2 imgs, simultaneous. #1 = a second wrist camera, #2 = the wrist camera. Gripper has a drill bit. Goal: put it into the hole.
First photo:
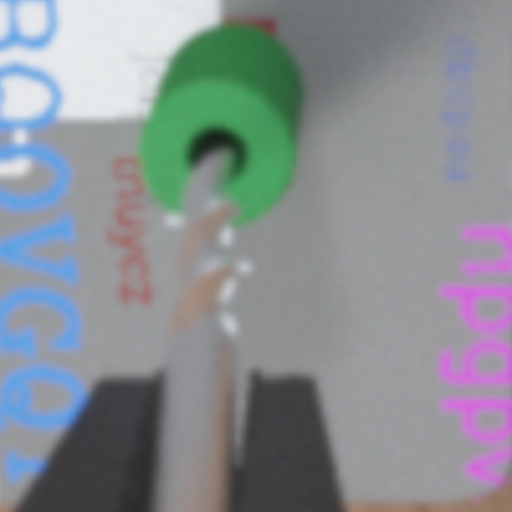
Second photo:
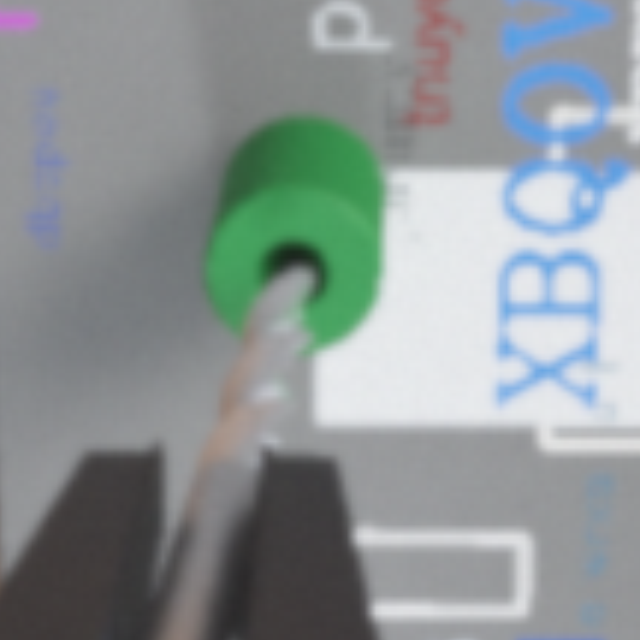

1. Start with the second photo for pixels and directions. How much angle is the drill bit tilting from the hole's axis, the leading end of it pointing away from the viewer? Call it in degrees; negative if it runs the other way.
1
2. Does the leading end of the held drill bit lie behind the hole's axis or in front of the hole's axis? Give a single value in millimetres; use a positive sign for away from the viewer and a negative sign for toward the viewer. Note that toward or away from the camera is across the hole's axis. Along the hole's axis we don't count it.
0
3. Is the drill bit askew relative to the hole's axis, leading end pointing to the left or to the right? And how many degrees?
3 degrees right
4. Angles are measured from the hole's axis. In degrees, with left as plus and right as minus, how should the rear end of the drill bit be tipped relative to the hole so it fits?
-3°
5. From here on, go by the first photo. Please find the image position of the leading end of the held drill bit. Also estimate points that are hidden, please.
(213, 172)
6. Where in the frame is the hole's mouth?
(217, 155)
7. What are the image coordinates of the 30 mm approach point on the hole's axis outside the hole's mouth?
(187, 284)
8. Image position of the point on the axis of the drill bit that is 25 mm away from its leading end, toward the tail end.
(206, 288)
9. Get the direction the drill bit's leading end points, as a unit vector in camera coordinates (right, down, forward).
[-0.06, -0.39, 0.92]
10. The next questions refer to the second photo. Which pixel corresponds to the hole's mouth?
(293, 274)
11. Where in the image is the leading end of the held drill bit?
(289, 295)
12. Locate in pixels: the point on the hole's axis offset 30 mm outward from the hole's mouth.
(272, 433)
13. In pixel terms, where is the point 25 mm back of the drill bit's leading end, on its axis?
(252, 422)
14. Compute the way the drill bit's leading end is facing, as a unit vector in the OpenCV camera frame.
[0.04, -0.34, 0.94]
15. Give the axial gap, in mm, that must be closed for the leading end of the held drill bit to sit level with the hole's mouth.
5 mm
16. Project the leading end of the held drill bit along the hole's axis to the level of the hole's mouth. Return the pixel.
(292, 274)
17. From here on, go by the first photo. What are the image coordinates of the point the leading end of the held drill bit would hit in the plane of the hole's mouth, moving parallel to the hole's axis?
(217, 155)
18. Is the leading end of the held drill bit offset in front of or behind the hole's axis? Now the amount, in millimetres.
0 mm
